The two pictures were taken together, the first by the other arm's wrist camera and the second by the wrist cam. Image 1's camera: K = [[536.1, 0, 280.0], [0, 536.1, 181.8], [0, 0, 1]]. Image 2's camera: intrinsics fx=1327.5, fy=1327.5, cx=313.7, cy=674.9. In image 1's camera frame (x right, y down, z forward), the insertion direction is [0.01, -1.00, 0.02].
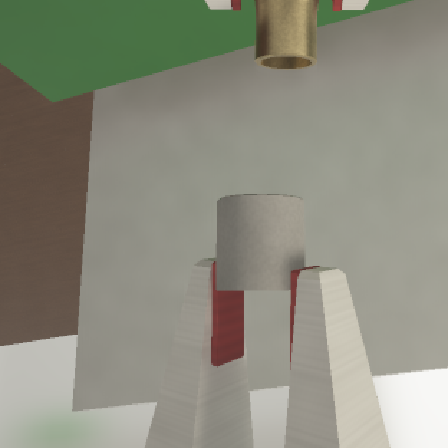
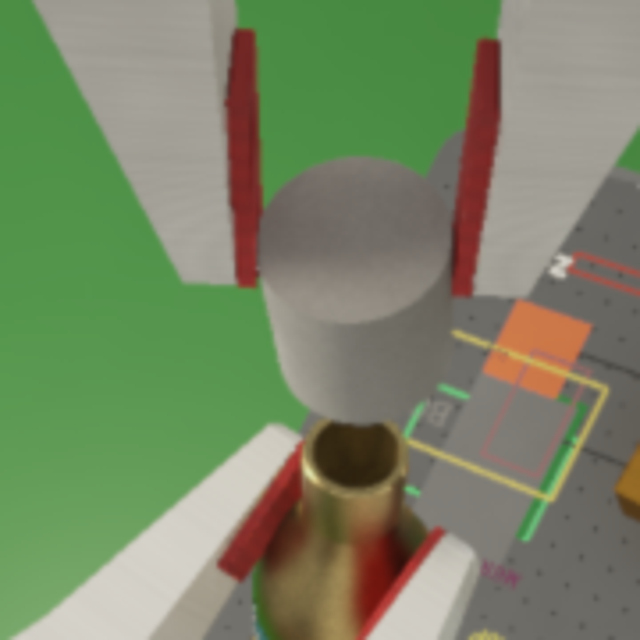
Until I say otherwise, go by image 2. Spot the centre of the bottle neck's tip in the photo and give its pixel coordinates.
(356, 451)

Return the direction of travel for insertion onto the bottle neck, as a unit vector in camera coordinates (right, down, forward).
[-0.01, 0.43, 0.90]

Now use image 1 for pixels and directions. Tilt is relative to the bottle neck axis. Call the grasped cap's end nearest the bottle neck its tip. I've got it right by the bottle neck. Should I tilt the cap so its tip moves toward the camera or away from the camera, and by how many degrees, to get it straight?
Tip toward the camera, 8.8°

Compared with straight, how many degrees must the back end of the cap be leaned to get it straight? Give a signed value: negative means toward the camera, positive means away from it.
+8.8°

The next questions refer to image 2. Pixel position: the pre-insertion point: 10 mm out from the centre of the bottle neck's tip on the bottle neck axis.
(358, 405)

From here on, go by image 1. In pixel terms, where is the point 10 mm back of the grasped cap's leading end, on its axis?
(260, 247)

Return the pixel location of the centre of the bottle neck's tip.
(286, 63)

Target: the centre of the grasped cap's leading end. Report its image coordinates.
(260, 200)

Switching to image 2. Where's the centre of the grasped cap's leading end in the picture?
(366, 348)

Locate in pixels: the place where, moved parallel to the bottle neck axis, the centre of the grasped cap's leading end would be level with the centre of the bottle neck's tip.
(356, 506)

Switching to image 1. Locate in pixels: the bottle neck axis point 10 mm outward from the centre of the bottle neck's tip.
(285, 106)

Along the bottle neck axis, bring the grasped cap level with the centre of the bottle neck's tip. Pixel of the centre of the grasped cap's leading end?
(262, 55)

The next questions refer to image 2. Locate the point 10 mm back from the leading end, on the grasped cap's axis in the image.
(359, 293)

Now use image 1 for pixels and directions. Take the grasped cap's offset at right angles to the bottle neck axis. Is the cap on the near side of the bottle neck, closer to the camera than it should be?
Yes

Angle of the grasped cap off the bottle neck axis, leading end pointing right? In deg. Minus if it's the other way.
-0.8

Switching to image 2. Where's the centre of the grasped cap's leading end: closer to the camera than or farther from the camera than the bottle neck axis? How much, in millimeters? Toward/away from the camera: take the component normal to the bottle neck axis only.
9 mm closer
